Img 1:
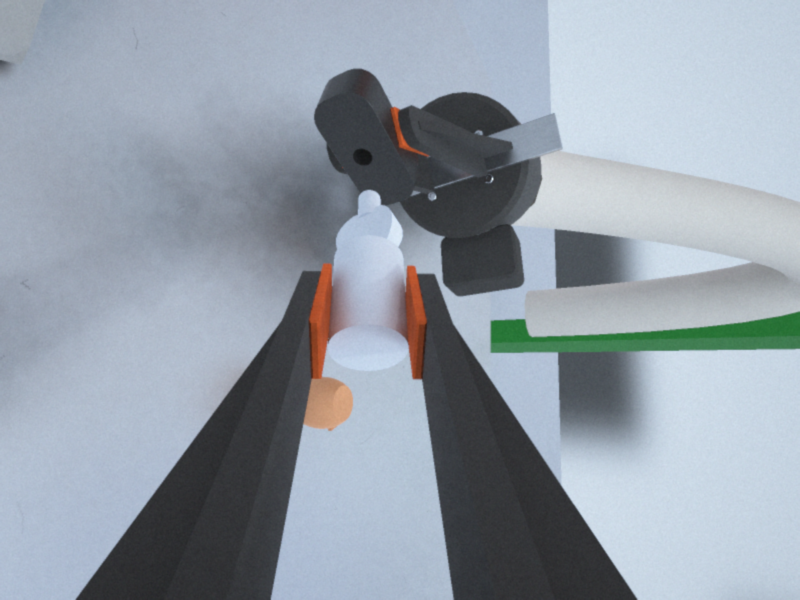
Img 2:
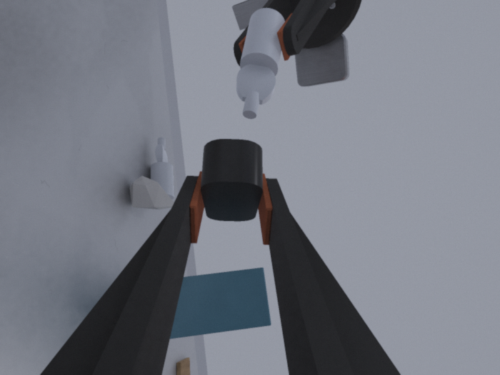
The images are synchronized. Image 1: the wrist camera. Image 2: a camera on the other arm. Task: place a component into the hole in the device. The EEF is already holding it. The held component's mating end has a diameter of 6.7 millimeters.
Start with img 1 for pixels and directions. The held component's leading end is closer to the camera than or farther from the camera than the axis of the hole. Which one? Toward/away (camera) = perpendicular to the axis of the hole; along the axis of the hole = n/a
closer
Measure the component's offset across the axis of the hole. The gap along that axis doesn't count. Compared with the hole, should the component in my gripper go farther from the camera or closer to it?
It should go farther from the camera.
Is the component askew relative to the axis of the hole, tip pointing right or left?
left
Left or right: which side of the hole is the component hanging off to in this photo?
right
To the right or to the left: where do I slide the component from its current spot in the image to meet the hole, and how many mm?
To the left, 5.6 mm
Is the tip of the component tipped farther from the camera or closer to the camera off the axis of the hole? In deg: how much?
4.6° farther
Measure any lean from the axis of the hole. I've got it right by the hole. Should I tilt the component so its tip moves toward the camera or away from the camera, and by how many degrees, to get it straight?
Tip toward the camera, 4.6°
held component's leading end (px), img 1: [369, 198]
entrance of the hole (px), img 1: [362, 157]
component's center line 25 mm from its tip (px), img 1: [369, 255]
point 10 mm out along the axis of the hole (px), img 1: [357, 174]
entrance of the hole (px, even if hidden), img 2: [228, 167]
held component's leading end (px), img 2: [249, 114]
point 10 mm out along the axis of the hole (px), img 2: [229, 146]
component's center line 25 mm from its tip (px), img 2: [258, 71]
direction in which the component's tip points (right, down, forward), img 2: [-0.16, 0.92, -0.36]
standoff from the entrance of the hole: 27.6 mm
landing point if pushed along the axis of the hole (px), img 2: [249, 170]
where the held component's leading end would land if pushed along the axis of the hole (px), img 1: [382, 146]
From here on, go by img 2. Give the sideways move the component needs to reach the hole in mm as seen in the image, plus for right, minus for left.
-8.5 mm
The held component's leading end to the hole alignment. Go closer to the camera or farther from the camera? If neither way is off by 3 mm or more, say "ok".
ok
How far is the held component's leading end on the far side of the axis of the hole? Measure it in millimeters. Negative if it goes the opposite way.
1.5
